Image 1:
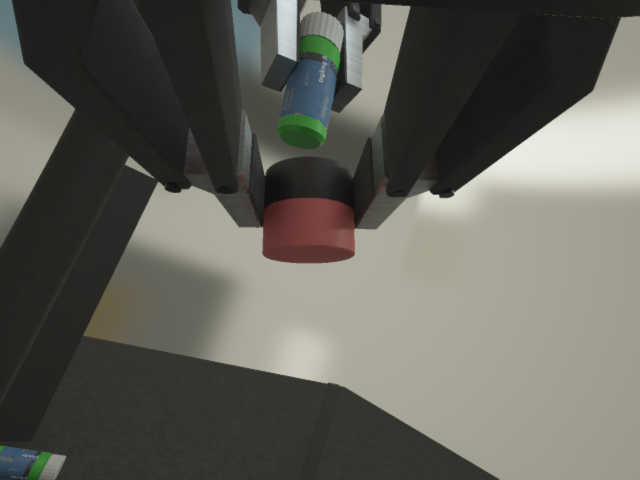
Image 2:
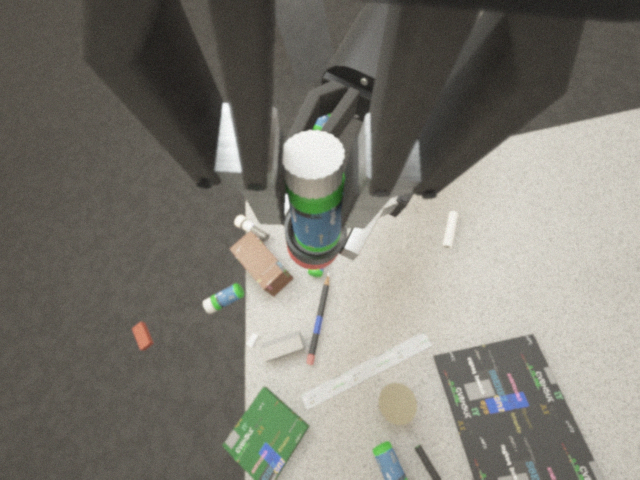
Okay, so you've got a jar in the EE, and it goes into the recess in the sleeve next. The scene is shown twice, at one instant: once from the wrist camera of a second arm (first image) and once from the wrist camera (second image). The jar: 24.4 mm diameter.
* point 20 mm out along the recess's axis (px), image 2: (318, 218)
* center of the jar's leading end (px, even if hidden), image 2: (317, 233)
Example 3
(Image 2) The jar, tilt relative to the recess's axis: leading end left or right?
right
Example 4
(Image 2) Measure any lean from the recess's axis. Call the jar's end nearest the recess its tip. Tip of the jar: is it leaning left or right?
Right.
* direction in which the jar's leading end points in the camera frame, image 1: [-0.18, 0.98, -0.10]
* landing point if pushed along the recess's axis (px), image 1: (299, 186)
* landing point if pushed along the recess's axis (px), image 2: (315, 244)
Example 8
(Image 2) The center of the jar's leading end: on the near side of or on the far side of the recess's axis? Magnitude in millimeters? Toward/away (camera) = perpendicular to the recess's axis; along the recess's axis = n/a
10.0 mm to the near side
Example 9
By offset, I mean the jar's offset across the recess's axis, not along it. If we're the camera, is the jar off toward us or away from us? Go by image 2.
toward us
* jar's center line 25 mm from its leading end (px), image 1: (309, 94)
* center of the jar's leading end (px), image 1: (300, 140)
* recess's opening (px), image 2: (316, 228)
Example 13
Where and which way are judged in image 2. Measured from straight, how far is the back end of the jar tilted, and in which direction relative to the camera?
11°, away from the camera
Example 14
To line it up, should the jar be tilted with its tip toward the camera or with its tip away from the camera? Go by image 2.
Tilt it 11° with its tip away from the camera.
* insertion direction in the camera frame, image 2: [-0.07, 0.26, 0.96]
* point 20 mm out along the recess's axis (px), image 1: (309, 138)
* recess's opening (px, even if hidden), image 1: (309, 178)
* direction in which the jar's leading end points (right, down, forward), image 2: [0.03, 0.46, 0.89]
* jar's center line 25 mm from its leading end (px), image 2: (316, 207)
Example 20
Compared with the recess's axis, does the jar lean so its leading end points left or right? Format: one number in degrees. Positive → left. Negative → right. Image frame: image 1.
+10
